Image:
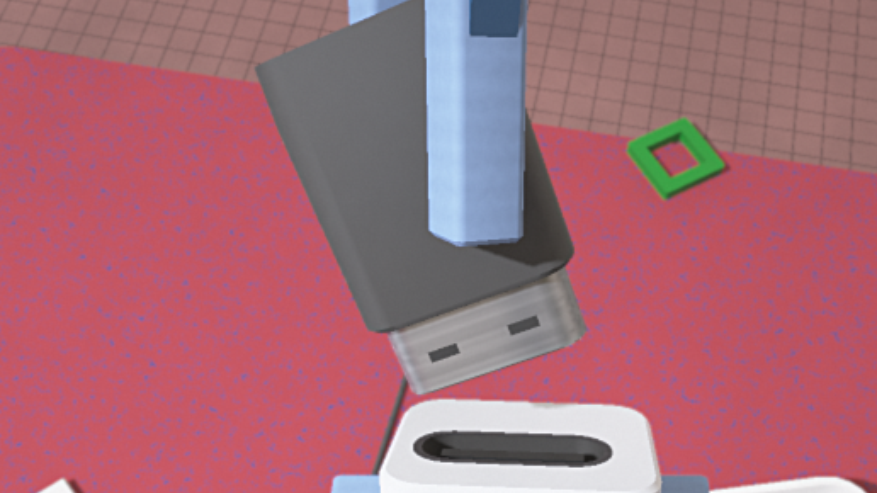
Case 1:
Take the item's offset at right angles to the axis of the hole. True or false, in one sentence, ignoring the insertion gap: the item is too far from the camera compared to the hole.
False, it is not too far from the camera.
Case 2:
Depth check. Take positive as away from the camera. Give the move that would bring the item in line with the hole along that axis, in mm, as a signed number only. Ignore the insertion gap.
+0.9
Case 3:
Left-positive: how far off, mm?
1.7 mm
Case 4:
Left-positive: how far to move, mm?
-1.7 mm
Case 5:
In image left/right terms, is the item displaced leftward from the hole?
Yes
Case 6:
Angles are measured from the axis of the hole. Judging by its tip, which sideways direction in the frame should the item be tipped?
Left
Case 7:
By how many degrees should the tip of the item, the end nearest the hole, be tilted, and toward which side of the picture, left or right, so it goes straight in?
22° to the left
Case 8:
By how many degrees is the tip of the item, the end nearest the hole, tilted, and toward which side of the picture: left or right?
22° to the right
